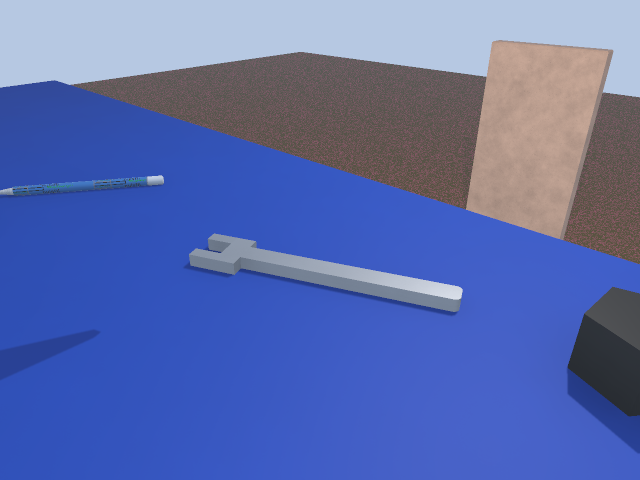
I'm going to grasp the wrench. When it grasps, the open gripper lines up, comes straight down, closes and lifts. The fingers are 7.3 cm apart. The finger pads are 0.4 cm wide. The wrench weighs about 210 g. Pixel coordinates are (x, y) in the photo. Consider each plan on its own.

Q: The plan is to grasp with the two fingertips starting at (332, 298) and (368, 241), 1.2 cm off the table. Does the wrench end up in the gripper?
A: No

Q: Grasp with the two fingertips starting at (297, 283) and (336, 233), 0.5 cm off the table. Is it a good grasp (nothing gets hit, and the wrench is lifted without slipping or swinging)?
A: Yes

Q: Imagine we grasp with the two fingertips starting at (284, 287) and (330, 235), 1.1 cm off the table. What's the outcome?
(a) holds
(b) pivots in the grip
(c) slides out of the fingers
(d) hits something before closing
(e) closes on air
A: e

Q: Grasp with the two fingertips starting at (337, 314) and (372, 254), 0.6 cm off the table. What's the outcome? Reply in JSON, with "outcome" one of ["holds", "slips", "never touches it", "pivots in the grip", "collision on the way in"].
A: {"outcome": "holds"}

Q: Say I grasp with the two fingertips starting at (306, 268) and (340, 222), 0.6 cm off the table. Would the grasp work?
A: No

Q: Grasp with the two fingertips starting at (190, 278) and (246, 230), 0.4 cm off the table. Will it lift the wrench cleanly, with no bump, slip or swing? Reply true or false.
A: true

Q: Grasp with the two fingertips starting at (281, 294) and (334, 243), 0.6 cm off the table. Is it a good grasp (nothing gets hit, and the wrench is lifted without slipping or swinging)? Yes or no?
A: Yes

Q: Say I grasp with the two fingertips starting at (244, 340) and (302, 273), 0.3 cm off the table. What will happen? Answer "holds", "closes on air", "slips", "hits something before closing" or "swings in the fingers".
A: hits something before closing
